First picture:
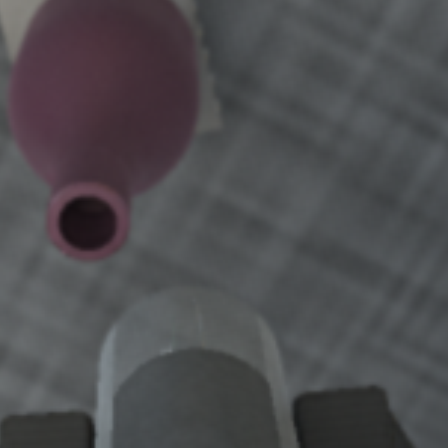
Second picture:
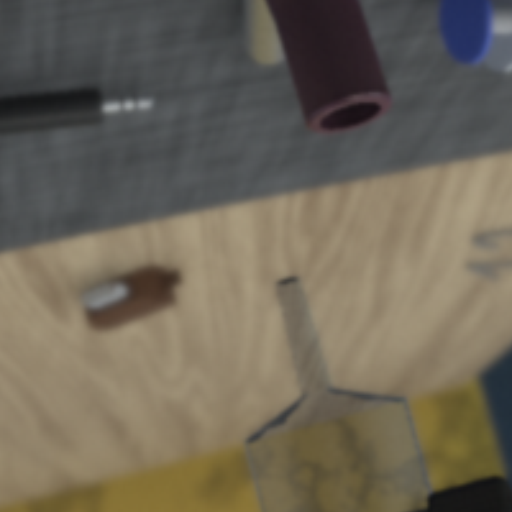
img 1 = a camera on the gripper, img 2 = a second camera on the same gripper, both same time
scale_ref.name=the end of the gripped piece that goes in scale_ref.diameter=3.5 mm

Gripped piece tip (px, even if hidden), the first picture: (184, 306)
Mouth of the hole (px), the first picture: (87, 223)
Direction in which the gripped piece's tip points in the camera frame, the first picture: [0.03, -0.35, 0.94]
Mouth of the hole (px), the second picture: (350, 116)
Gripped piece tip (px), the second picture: (287, 280)
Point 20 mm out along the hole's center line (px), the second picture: (403, 287)
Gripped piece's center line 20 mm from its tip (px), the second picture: (336, 463)
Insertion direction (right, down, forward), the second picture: [-0.26, -0.95, 0.18]
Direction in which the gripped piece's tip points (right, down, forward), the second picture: [-0.25, -0.96, 0.15]
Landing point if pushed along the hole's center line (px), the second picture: (248, 142)
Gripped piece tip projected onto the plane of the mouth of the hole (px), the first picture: (182, 247)
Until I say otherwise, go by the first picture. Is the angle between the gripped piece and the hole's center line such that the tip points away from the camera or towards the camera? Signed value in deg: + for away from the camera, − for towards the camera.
+1
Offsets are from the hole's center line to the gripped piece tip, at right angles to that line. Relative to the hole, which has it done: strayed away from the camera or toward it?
away
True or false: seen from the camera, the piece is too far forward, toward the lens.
False
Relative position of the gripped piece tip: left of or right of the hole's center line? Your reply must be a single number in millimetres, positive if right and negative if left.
+11.3
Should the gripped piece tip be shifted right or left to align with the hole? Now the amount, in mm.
Left, 11.3 mm
